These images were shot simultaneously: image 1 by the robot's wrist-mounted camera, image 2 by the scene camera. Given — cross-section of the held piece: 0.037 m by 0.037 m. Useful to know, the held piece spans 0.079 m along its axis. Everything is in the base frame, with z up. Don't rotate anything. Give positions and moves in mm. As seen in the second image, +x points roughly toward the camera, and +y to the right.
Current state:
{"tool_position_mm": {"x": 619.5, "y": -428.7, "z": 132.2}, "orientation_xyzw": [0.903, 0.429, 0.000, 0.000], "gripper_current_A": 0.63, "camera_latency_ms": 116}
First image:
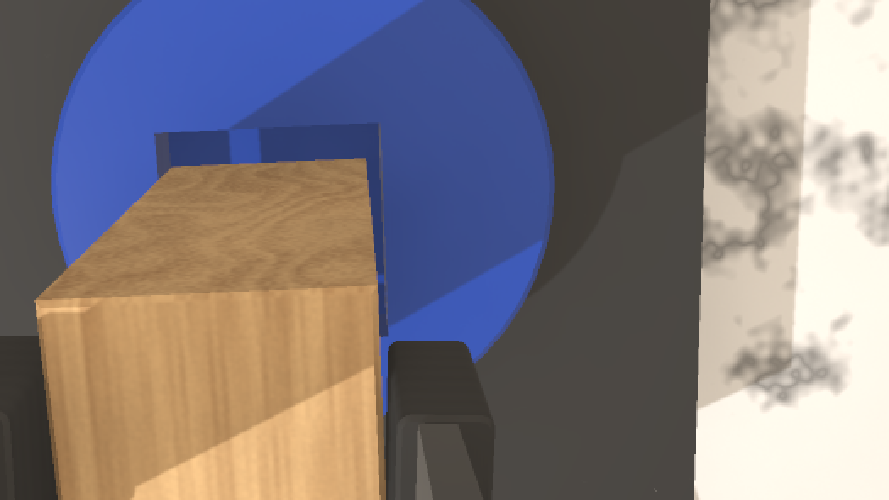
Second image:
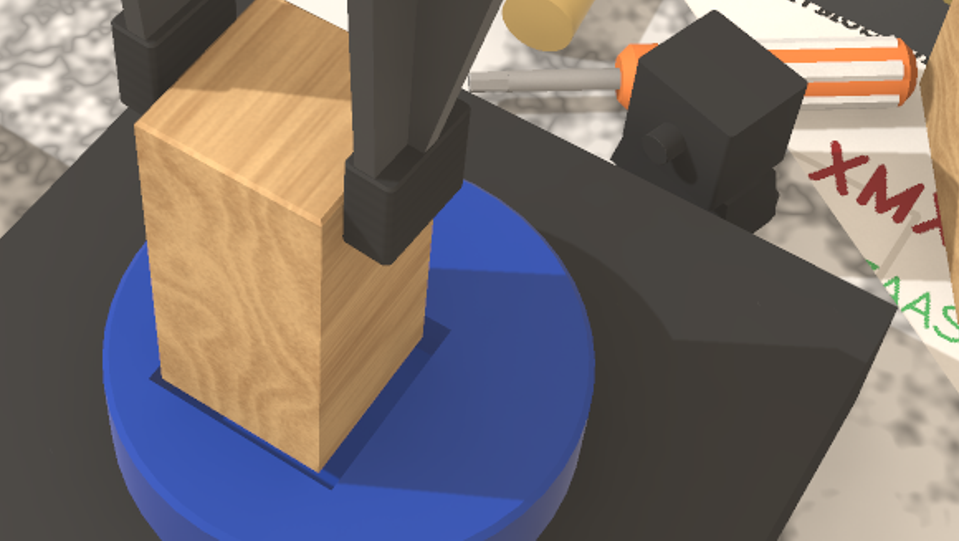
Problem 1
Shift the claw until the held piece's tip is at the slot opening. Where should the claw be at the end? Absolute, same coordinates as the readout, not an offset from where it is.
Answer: {"x": 617.0, "y": -427.1, "z": 130.0}
